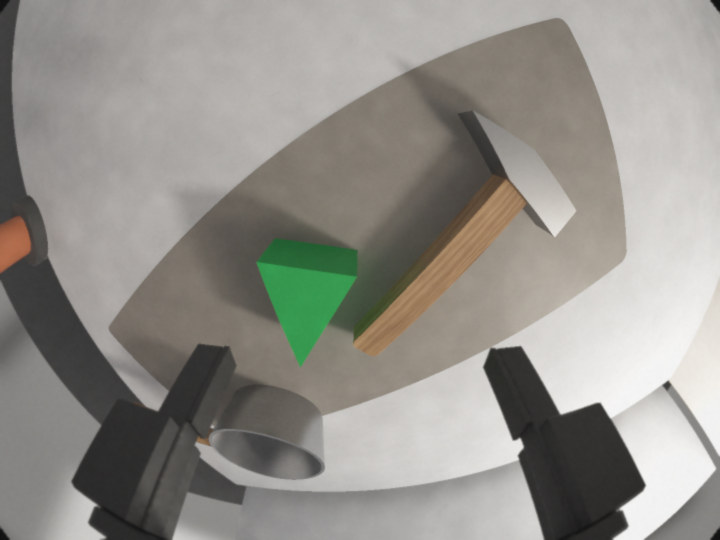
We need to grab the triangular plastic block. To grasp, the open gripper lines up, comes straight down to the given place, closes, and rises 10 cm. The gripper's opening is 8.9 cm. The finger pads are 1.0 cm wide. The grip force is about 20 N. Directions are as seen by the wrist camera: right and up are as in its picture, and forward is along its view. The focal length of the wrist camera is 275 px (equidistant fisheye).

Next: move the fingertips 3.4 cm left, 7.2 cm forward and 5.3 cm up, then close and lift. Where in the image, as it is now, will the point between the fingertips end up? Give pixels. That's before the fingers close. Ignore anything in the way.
(302, 232)

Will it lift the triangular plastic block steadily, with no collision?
No.

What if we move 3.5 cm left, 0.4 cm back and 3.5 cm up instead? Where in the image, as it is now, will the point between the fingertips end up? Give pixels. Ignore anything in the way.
(251, 255)

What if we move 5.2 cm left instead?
(216, 354)

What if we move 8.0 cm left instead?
(160, 346)

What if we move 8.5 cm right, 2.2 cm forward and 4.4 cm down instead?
(526, 414)
